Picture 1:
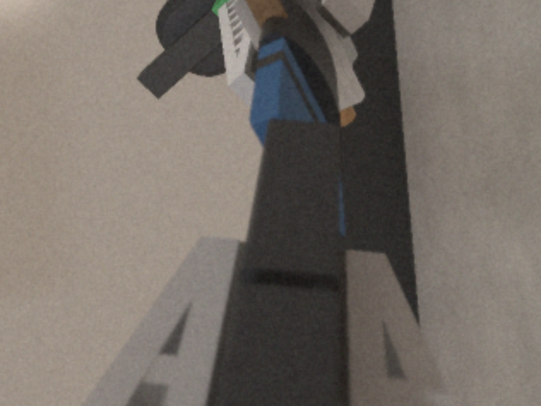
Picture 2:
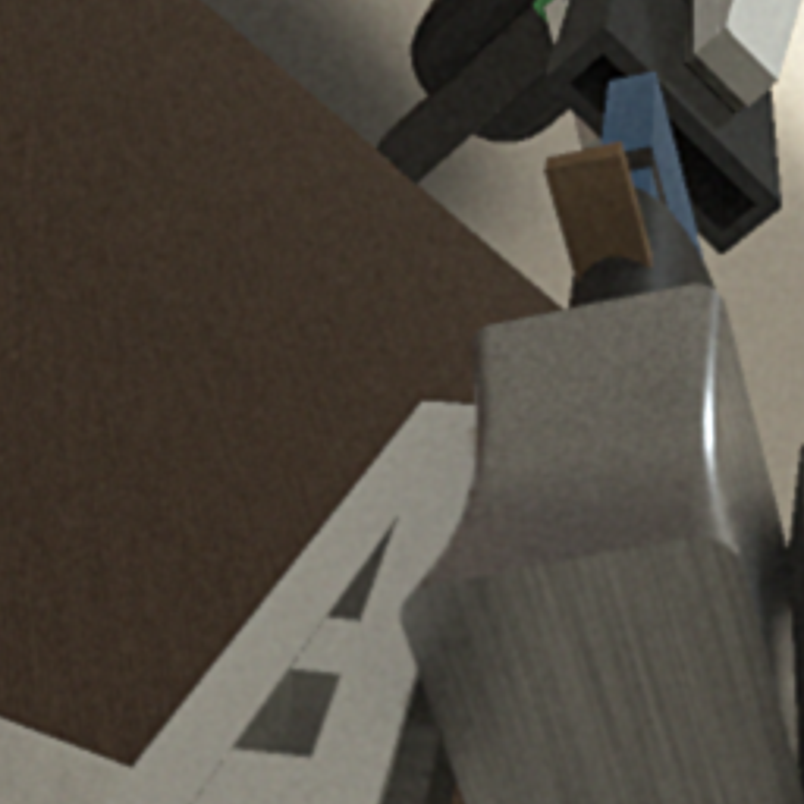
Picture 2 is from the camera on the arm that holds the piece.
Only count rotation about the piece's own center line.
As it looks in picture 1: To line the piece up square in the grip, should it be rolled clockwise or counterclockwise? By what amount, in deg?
18° counterclockwise
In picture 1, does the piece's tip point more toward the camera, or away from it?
toward
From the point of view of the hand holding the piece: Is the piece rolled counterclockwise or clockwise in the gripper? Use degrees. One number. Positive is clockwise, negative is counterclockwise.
-18
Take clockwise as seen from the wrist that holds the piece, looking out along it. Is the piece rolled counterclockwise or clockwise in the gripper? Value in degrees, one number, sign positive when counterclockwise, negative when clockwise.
18
